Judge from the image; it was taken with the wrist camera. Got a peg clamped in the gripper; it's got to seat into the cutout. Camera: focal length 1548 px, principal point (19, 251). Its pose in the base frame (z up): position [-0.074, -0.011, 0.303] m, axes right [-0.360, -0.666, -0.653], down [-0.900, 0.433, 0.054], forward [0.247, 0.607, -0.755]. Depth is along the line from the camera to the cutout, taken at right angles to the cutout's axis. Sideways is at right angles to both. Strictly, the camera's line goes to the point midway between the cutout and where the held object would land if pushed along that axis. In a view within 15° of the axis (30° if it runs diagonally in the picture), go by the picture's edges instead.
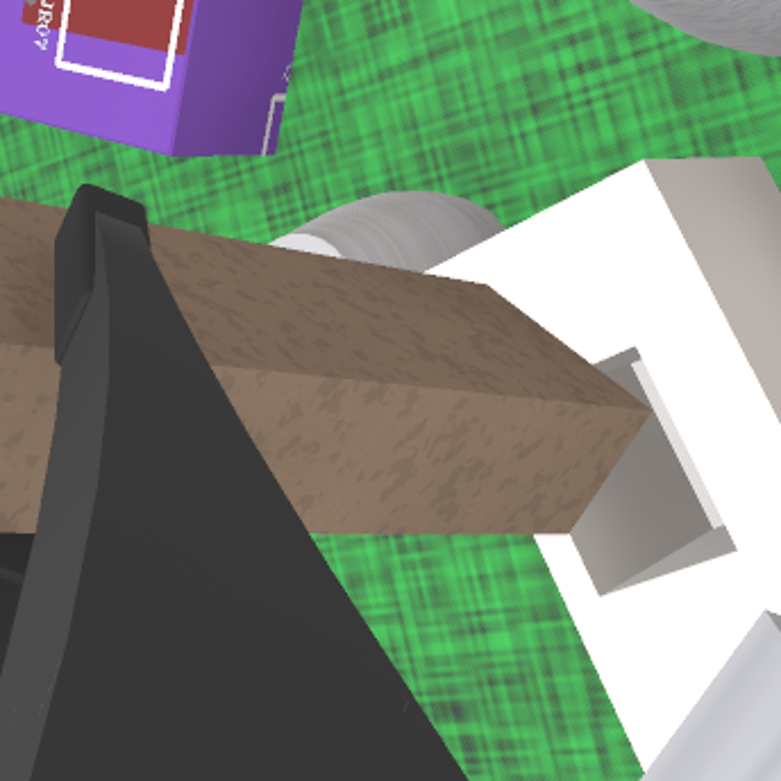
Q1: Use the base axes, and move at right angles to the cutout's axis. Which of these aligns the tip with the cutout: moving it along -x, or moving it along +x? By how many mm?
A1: -x, 13 mm
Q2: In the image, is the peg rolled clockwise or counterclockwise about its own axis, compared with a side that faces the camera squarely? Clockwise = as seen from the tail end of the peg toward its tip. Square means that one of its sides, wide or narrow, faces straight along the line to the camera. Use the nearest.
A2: clockwise
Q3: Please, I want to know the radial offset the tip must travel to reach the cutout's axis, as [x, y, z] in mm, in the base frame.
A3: [-13.5, 4.0, 0.0]
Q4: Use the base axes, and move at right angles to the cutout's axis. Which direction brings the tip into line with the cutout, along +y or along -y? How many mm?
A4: +y, 4 mm
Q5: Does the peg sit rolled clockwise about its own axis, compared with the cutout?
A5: no
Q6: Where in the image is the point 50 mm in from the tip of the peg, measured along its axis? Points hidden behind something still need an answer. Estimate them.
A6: (303, 383)
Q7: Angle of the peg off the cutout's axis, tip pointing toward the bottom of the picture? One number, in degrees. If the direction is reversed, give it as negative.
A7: 13
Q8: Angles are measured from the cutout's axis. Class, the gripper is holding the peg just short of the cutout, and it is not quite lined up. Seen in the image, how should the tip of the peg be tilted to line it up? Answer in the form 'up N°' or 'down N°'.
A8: up 13°
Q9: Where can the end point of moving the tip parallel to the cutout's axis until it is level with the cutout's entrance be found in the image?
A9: (601, 383)
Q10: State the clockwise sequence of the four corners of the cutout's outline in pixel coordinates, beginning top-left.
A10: (506, 401), (635, 345), (738, 550), (599, 597)
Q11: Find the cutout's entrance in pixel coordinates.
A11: (617, 472)
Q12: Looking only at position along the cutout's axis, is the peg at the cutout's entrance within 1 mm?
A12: no
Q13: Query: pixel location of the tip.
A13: (530, 406)
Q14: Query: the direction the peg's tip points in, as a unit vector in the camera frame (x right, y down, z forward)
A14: [0.77, 0.12, 0.63]
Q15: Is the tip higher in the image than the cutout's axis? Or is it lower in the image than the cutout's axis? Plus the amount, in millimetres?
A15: higher, 14 mm
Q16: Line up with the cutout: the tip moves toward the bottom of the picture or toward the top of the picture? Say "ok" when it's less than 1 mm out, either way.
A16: down
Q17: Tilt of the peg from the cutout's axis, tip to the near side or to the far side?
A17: near side
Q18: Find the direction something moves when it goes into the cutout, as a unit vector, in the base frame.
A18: [0.00, 0.00, -1.00]
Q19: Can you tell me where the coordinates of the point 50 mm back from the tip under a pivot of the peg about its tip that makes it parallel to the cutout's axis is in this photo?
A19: (360, 460)
